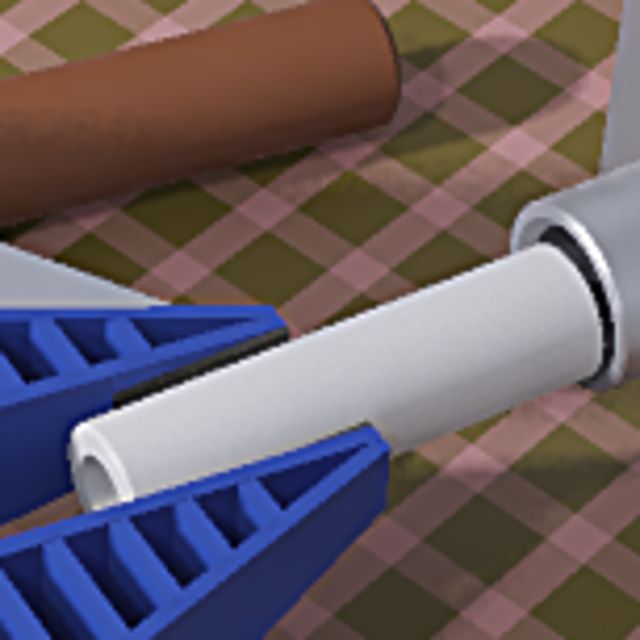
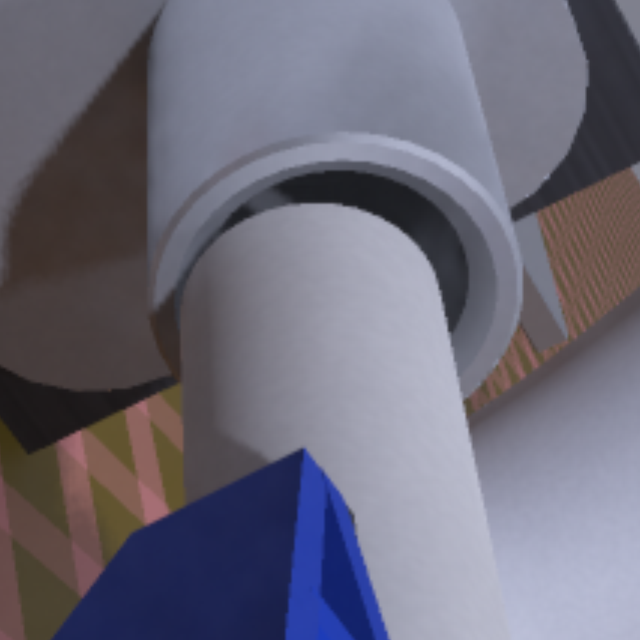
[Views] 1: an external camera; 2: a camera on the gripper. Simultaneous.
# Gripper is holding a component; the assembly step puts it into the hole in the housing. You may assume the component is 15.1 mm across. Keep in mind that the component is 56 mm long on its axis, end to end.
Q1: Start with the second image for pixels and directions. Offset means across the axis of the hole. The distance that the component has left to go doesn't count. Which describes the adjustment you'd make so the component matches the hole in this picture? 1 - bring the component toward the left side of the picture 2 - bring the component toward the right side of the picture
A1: 2

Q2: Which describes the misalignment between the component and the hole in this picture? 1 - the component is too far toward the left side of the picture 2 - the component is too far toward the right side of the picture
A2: 1

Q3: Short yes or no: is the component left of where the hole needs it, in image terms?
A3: Yes

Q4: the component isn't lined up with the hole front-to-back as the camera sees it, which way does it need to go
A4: forward, toward the camera

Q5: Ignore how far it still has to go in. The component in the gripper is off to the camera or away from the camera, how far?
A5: Away from the camera, 0.7 mm.

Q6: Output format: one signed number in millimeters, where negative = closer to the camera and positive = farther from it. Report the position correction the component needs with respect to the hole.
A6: -0.7
